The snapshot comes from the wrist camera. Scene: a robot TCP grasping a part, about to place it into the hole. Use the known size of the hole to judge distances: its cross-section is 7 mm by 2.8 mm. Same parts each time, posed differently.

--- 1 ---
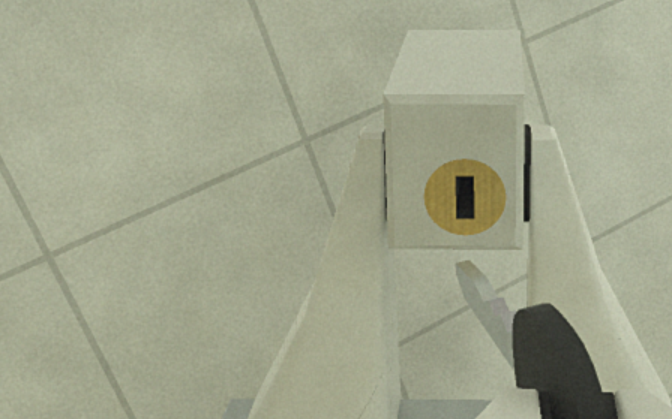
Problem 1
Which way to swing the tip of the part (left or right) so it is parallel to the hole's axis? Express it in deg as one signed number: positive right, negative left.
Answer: 20.5
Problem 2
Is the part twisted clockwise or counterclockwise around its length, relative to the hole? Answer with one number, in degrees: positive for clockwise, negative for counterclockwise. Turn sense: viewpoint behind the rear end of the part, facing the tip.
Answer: -5.2

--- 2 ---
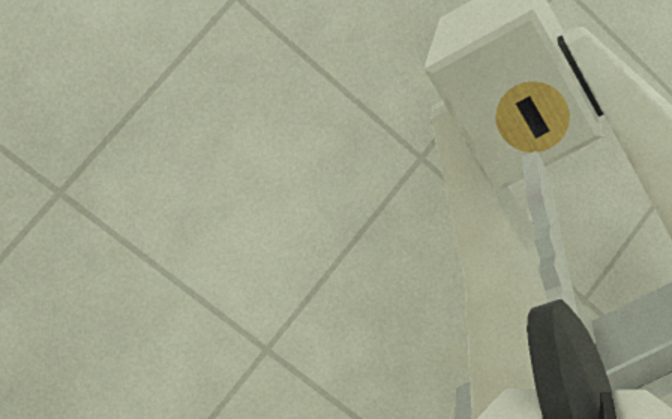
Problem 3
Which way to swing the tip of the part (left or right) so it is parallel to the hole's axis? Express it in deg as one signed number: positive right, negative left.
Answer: 5.9
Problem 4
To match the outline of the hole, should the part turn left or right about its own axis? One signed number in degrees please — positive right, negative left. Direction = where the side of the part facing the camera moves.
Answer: -3.6

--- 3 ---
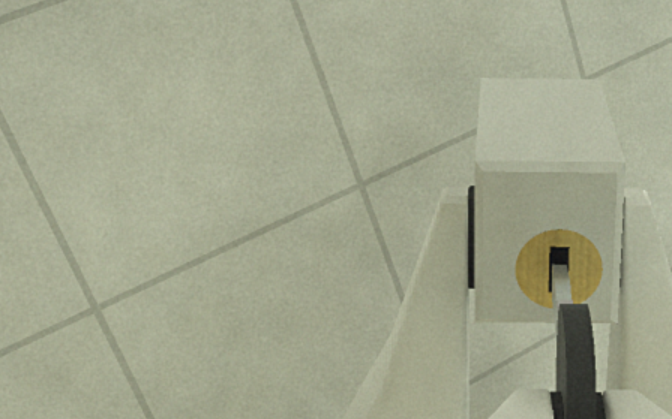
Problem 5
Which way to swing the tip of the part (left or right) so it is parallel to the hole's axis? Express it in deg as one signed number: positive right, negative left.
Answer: 0.0
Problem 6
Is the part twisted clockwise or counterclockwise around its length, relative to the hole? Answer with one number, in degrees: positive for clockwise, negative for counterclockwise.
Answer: 0.0

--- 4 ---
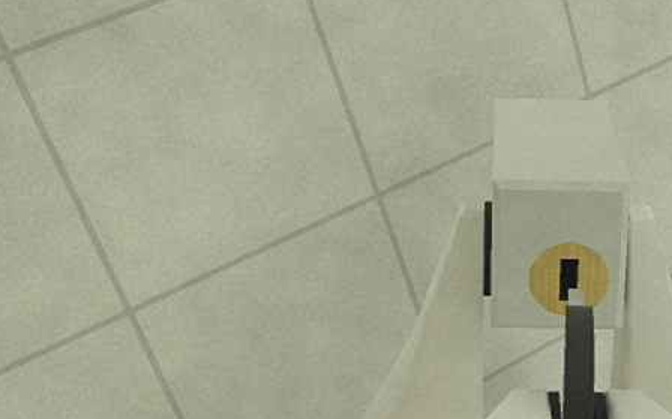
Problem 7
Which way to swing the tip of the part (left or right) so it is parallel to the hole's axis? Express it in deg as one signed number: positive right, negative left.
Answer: -2.6
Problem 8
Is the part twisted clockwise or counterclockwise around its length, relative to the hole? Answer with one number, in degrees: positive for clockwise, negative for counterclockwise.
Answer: -0.4

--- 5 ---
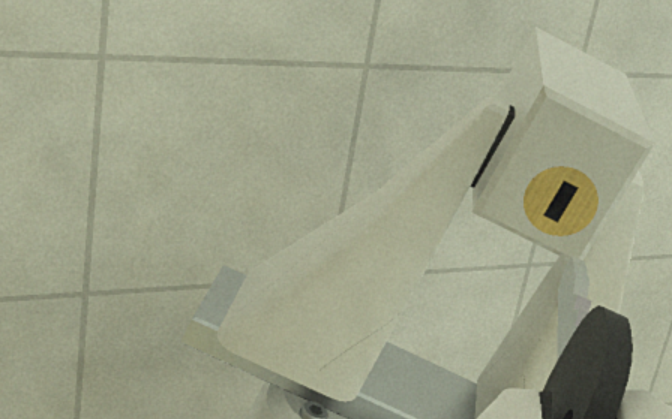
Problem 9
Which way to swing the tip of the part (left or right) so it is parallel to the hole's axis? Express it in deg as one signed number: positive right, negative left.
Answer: -3.5
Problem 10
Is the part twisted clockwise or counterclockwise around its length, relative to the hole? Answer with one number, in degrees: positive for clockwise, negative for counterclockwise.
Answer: -2.6

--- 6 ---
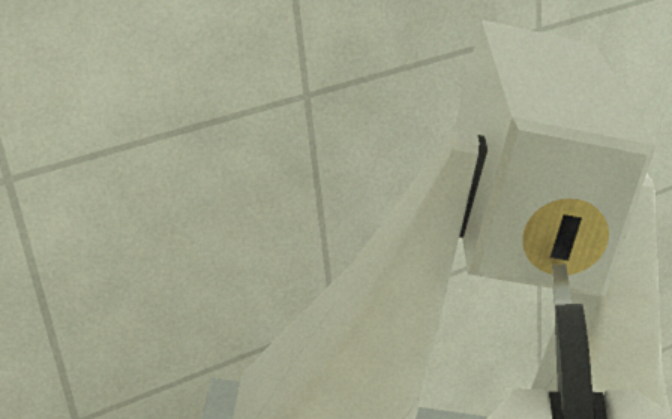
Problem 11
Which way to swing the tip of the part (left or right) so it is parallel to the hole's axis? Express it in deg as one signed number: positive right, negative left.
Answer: -4.5
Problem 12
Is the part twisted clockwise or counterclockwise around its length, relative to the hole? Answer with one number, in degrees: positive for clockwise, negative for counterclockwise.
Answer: -17.1

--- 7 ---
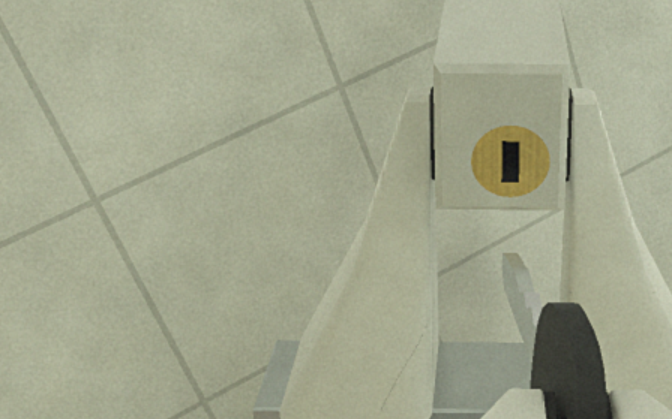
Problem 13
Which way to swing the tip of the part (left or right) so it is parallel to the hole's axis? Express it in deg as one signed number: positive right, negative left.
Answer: 10.4
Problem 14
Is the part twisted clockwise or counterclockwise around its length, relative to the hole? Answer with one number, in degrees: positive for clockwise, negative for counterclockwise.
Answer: 5.0

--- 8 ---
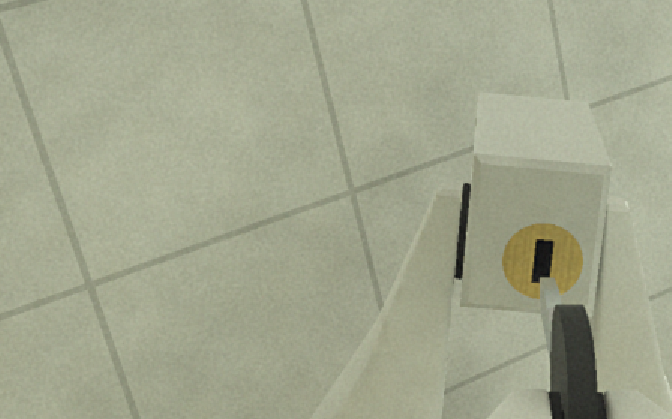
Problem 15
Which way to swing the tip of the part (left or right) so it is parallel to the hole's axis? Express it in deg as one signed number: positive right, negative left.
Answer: 2.1
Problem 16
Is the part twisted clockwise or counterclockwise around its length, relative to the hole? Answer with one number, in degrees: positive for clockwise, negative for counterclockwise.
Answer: -5.0
